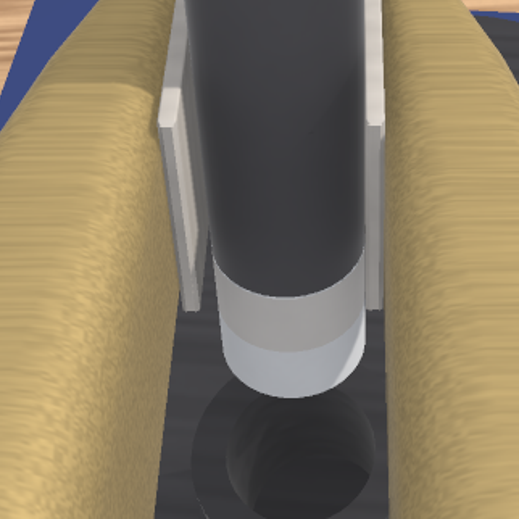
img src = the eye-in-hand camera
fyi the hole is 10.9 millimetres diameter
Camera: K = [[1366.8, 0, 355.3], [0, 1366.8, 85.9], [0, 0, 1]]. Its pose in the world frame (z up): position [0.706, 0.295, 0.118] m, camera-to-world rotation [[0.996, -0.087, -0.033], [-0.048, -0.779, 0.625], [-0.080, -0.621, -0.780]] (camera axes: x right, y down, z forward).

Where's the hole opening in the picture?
[300, 450]
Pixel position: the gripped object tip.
[294, 342]
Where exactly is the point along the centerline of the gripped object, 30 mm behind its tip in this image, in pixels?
[275, 23]
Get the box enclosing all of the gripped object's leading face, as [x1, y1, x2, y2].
[225, 290, 361, 398]
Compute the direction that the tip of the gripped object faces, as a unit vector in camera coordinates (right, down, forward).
[0.01, 0.75, 0.66]
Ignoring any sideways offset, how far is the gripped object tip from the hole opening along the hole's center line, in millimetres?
3.7 mm
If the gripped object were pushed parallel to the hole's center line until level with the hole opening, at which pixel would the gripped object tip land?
[299, 365]
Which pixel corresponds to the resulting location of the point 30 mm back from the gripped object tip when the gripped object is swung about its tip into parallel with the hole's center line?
[233, 91]
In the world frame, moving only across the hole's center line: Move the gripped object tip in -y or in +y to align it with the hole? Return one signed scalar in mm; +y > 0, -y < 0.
-6.8
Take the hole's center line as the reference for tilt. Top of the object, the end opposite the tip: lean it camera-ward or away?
Camera-ward
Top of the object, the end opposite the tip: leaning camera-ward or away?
Away
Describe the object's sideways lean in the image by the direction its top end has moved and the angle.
Right, 7°
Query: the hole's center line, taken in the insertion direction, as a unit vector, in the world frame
[0.00, 0.00, -1.00]
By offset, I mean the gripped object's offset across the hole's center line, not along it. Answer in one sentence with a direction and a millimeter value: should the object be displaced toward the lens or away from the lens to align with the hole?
It should be displaced 6.7 mm toward the lens.
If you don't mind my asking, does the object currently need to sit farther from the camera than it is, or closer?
closer
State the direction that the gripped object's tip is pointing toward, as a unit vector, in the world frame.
[-0.08, -0.18, -0.98]
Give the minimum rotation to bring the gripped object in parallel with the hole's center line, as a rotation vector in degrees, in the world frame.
[10, -5, 0]
